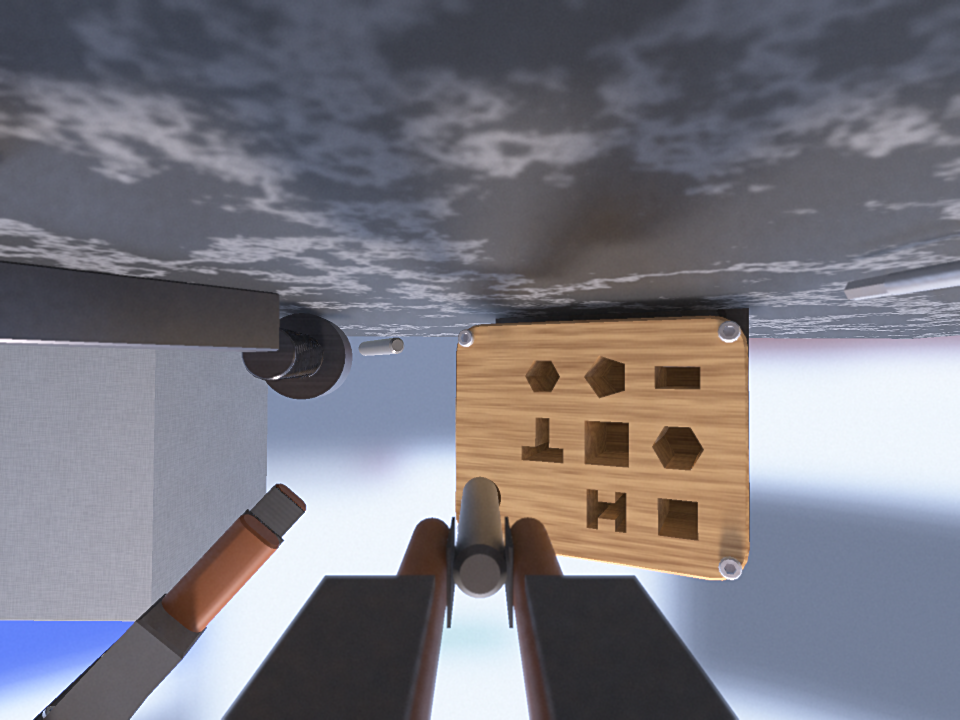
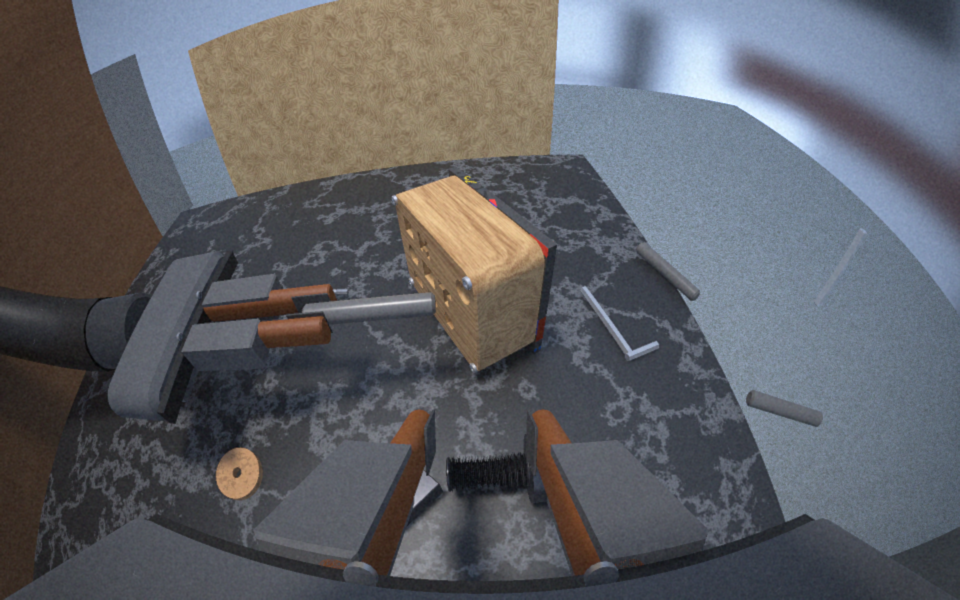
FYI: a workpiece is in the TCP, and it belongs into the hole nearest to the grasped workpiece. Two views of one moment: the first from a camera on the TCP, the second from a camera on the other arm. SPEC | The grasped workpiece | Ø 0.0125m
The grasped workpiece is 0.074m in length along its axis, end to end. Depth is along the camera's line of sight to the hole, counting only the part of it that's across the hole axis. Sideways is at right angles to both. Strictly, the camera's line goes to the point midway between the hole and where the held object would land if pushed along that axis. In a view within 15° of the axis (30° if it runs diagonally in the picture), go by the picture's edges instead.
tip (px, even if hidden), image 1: (480, 492)
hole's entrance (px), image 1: (484, 496)
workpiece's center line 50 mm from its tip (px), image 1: (480, 538)
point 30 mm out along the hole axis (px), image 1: (446, 515)
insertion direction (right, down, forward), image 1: [0.43, 0.02, 0.90]
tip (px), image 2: (435, 303)
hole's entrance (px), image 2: (462, 292)
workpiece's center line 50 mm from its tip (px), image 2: (344, 311)
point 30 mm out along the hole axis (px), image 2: (410, 316)
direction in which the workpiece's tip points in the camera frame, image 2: [0.99, -0.09, 0.07]
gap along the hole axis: 14.1 mm
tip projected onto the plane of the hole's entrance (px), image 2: (458, 293)
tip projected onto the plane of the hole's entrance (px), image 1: (495, 485)
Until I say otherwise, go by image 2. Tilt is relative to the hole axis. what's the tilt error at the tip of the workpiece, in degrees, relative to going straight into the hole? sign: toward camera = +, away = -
+17°
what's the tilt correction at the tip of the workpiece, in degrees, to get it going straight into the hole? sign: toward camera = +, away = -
-17°
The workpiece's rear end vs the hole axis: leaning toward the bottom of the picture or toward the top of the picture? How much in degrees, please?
up, 20°
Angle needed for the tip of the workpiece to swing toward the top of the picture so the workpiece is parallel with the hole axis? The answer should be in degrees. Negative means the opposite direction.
+20
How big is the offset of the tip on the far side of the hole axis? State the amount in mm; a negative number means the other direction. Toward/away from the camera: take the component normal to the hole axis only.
+6.8
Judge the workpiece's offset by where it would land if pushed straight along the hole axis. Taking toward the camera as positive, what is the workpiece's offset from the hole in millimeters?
-6.8 mm
